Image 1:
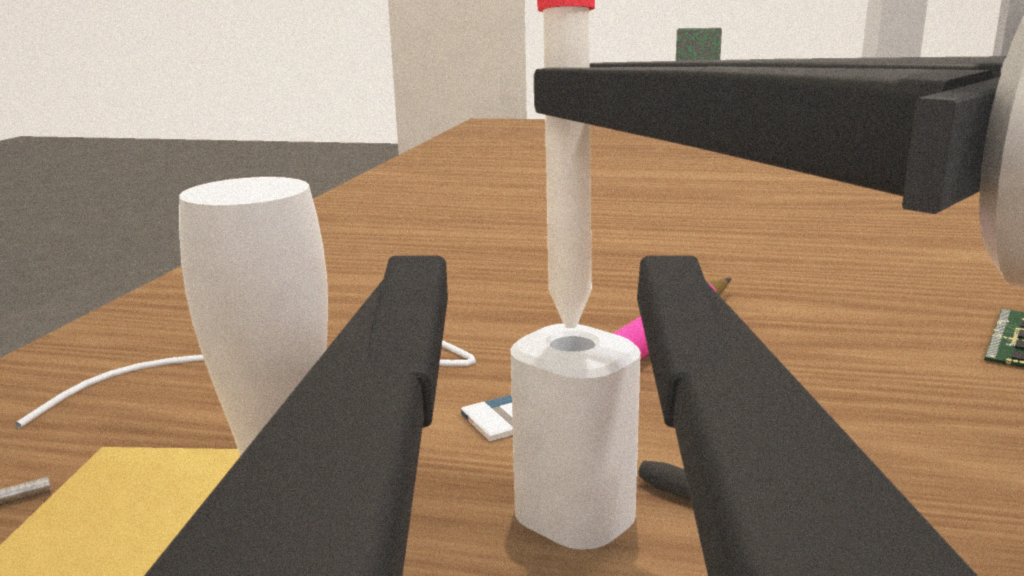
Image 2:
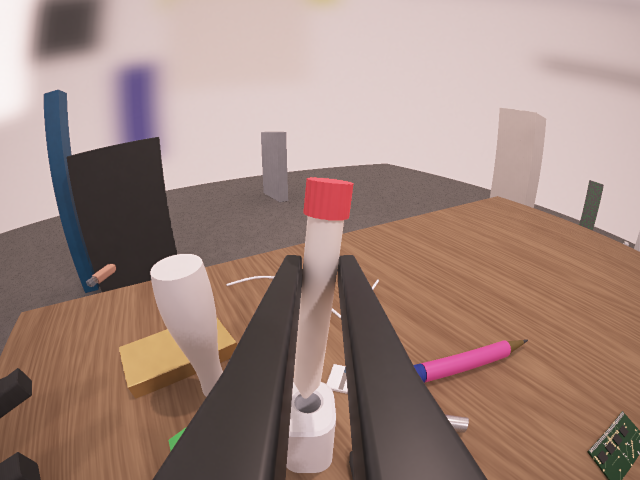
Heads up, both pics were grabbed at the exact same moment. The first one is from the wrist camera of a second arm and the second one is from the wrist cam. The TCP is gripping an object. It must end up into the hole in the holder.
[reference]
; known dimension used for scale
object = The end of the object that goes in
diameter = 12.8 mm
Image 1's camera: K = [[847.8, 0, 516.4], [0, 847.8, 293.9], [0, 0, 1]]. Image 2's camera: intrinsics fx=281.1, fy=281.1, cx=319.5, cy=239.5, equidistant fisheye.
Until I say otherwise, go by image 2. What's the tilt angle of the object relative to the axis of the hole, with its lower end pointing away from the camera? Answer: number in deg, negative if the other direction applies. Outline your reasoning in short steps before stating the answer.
If it were straight, the object would be seen about 34° from end-on
It's seen about 41° from end-on
Its top leans 41 - 34 = 7° away from the camera, so its lower end points towards the camera
Answer: -7

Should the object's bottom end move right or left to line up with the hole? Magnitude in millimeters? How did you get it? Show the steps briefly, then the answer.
Lower end at (305, 396), hole at (307, 401)
Gap along the axis ≈ 4.6 mm
Pushed straight in, it lands at (305, 401)
Its miss has a component of 1.9 px left
Scale that way ≈ 1.97 px/mm
Offset = 1.9 / 1.97 = 1.0 mm
Answer: Right, 1.0 mm

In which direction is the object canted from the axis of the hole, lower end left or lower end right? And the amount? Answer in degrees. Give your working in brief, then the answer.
Lower end at (305, 396)
50 mm back along its center line: (314, 314)
If it were straight, that would be at (301, 322)
The difference has a component of 14.4 px right
At about 2.56 px/mm, that's 14.4 / 2.56 = 5.6 mm
Its top leans asin(5.6 / 50) = 6° that way, so its lower end points left
Answer: Left, 6°
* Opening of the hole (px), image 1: (572, 340)
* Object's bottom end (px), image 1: (570, 327)
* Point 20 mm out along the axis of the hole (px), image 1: (572, 277)
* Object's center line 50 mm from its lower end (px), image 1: (568, 158)
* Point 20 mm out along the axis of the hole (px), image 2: (306, 377)
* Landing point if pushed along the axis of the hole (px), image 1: (570, 341)

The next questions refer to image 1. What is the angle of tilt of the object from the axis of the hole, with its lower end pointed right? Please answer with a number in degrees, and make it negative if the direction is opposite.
1
